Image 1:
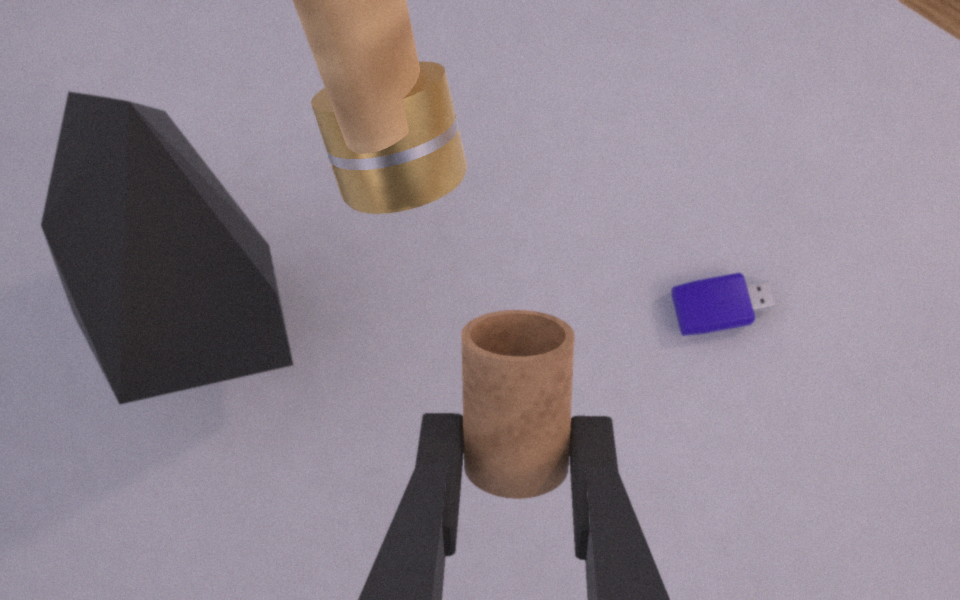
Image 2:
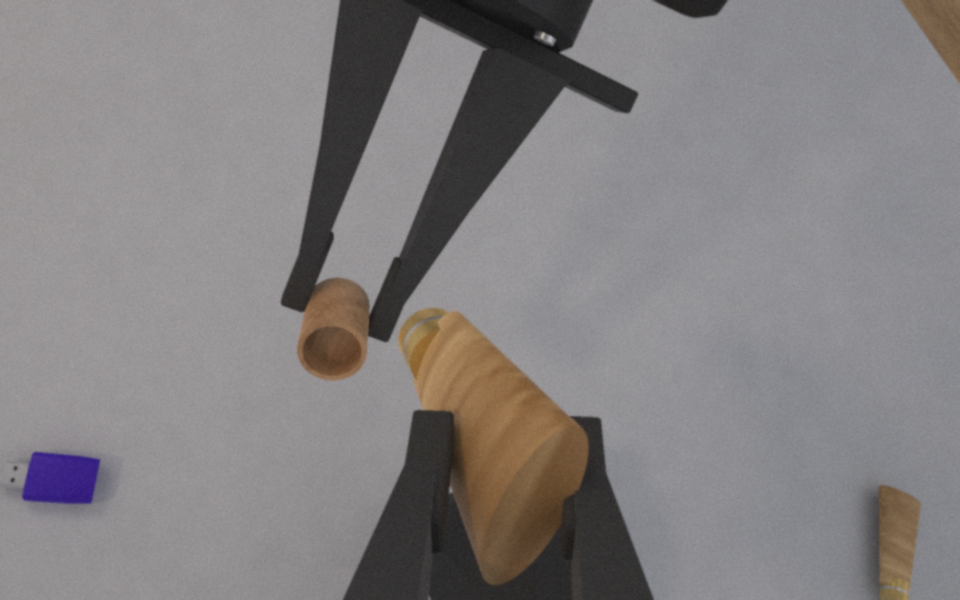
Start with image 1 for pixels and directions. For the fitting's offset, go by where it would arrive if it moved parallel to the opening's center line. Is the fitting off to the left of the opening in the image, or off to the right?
It's off to the left.

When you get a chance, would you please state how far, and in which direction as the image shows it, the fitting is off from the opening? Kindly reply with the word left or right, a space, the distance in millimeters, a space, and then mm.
left 13.1 mm

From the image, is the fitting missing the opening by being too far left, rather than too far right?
Yes

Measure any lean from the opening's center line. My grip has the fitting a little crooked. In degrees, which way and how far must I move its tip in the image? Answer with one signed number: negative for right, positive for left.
11.3°

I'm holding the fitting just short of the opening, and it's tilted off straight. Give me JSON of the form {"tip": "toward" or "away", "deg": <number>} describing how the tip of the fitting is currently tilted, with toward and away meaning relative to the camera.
{"tip": "away", "deg": 8.1}

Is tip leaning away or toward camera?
away

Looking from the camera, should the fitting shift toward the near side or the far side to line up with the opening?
Far side
